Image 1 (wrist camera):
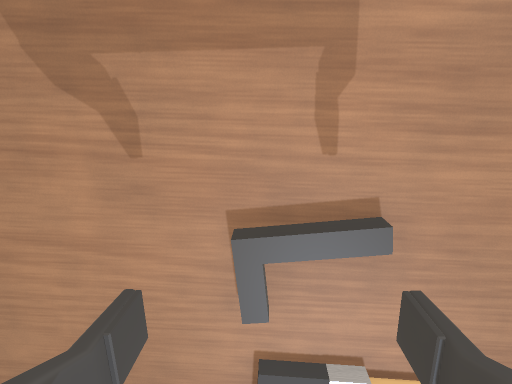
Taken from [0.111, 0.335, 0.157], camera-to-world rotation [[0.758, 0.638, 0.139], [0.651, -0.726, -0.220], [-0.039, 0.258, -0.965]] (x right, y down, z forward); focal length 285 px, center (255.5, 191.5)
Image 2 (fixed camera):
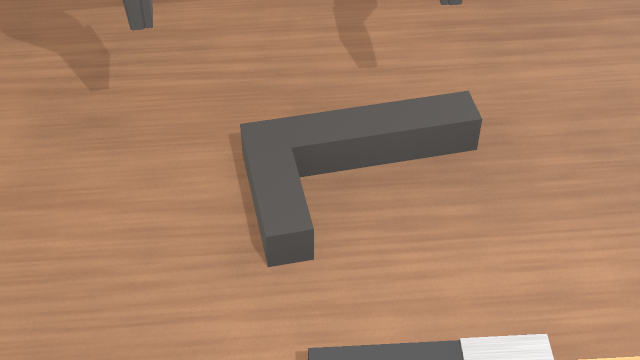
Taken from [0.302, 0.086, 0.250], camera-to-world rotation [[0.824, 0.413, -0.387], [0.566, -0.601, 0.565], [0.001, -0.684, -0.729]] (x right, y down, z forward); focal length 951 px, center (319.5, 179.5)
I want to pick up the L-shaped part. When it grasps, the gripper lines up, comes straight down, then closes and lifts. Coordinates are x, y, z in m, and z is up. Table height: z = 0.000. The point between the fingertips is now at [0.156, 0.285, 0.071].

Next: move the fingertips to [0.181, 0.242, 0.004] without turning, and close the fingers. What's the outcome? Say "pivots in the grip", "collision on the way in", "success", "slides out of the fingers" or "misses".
success
